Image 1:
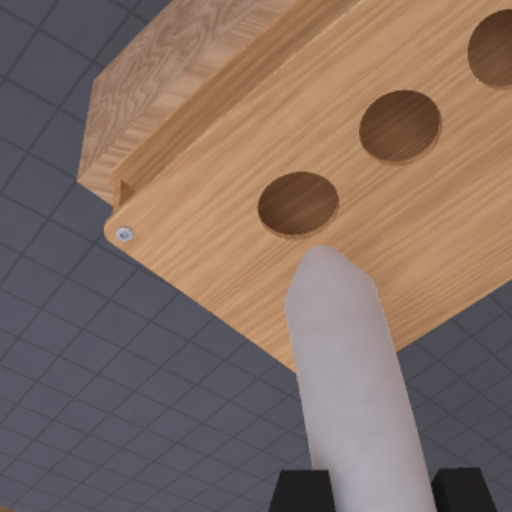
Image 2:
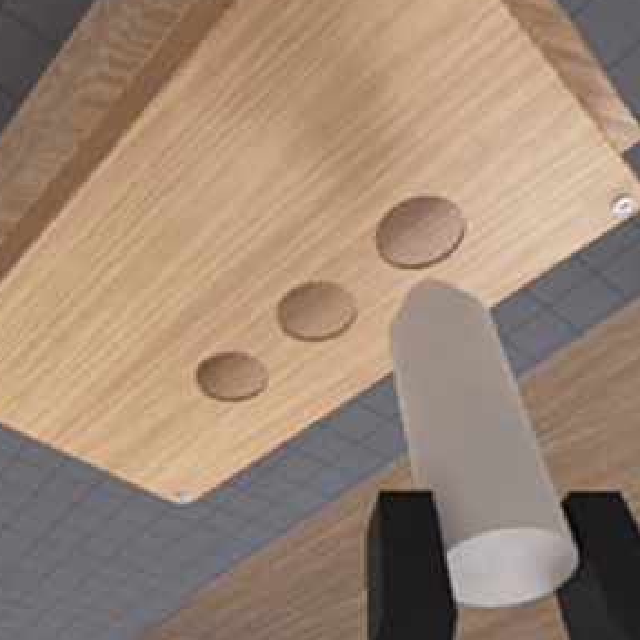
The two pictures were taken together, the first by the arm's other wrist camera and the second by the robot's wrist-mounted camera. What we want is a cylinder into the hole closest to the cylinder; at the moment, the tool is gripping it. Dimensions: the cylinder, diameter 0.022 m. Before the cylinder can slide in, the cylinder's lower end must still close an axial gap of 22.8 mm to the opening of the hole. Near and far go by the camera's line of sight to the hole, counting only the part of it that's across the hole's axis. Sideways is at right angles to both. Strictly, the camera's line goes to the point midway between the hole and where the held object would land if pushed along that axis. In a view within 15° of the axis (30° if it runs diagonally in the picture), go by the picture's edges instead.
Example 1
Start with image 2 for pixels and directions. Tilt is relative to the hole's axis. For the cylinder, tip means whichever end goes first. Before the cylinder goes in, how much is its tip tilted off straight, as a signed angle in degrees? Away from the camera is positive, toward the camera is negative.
+6°

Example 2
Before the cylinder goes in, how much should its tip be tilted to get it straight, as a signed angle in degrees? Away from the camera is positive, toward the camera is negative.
-6°

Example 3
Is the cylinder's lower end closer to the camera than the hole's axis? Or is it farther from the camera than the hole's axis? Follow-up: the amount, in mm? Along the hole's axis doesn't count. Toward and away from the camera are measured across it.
0.6 mm closer

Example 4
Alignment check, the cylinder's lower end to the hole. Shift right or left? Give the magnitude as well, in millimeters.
1.5 mm right
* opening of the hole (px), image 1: [298, 206]
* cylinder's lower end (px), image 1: [320, 260]
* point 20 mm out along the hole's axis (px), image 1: [312, 252]
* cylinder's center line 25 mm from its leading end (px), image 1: [340, 339]
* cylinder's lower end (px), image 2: [428, 296]
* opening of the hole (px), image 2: [419, 234]
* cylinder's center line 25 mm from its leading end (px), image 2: [449, 369]
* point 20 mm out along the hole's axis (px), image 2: [433, 288]
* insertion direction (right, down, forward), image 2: [-0.02, -0.78, 0.62]
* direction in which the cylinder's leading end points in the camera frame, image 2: [0.00, -0.72, 0.70]
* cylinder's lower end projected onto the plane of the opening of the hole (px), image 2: [413, 234]
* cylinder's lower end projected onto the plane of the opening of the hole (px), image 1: [304, 207]
